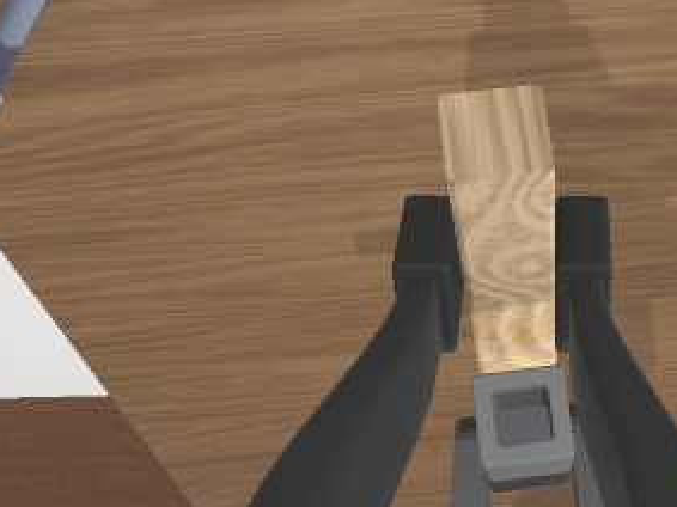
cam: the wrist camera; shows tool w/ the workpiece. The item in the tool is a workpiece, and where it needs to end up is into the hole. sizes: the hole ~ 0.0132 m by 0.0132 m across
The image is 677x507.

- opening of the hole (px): (522, 415)
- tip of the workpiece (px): (514, 334)
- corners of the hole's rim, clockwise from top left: (489, 391), (547, 383), (555, 440), (496, 448)
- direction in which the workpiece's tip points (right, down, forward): [-0.02, 0.47, 0.88]
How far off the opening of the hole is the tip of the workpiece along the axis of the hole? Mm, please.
Hard to tell when looking along the axis: probably 64 to 88 mm. A side view would settle it.
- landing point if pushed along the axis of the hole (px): (521, 415)
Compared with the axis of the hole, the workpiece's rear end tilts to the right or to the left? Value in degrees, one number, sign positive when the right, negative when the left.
-1
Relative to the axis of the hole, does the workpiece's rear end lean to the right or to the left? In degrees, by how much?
left, 1°
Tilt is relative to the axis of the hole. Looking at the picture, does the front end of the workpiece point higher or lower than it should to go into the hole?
lower
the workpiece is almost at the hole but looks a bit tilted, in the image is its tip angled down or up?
its tip is angled down.
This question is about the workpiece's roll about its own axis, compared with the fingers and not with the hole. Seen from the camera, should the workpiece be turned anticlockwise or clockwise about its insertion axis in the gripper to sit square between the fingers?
Clockwise
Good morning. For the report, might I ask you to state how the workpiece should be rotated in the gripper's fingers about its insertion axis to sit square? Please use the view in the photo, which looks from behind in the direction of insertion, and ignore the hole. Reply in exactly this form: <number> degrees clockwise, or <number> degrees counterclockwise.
8 degrees clockwise
